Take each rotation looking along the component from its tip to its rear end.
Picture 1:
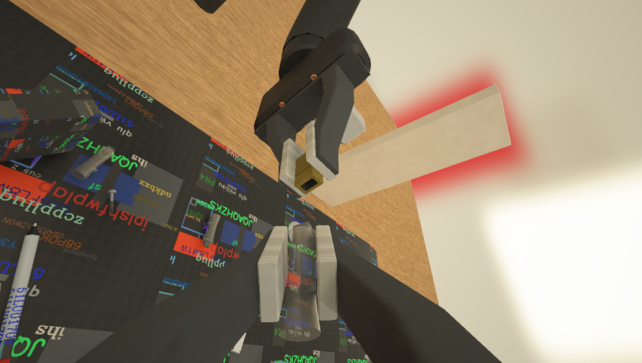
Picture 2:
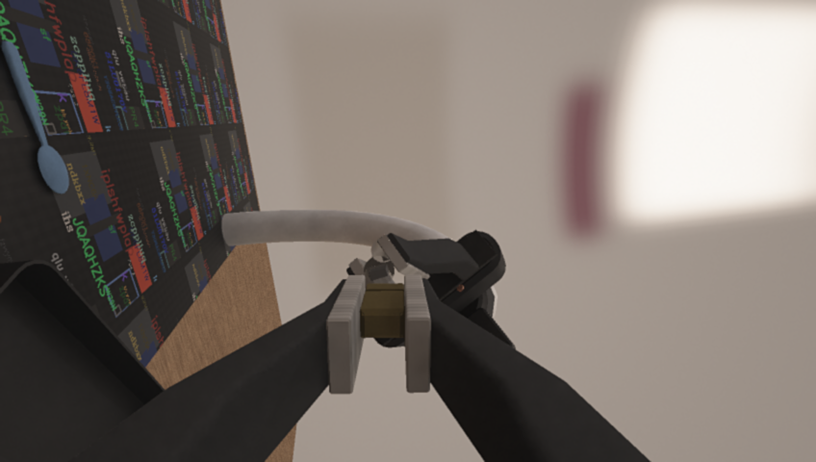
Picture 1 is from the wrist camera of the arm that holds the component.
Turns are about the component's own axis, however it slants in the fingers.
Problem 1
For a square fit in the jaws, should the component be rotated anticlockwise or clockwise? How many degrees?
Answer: 23 deg anticlockwise
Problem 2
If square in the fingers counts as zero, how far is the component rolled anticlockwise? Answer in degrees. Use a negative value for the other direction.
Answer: -23
